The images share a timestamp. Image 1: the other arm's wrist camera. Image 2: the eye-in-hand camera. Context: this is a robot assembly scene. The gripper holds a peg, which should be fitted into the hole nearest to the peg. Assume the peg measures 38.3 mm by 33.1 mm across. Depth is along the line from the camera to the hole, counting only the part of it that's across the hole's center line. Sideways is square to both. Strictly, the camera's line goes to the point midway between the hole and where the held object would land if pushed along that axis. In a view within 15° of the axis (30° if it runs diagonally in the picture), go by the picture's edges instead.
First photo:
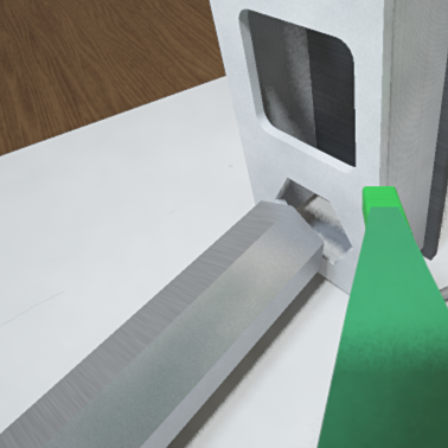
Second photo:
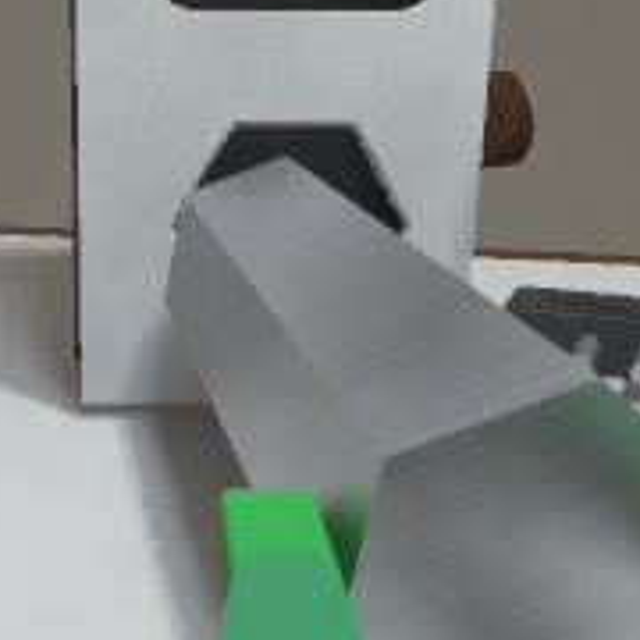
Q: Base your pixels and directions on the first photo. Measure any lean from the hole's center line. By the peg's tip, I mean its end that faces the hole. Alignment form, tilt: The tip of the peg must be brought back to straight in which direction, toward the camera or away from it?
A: The tip must be brought back 3° toward the camera.
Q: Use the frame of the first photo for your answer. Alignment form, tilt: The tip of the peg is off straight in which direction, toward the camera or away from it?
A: The tip is off straight by 3° away from the camera.
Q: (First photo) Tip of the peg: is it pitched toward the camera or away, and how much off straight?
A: Away, 3°
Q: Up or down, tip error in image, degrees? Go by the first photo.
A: Up 5°
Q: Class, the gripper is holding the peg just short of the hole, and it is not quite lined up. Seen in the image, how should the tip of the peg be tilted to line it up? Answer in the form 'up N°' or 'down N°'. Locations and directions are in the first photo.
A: down 5°
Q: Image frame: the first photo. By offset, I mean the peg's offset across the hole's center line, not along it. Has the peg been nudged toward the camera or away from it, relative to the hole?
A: Away from it
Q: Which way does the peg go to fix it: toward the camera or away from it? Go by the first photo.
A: Toward the camera, 7 mm.
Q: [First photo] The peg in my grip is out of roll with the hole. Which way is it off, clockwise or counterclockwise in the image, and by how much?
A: Counterclockwise, by 20°.
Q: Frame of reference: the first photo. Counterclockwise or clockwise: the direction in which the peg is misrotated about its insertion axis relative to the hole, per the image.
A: counterclockwise
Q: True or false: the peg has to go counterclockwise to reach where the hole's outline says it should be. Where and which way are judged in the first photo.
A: False.
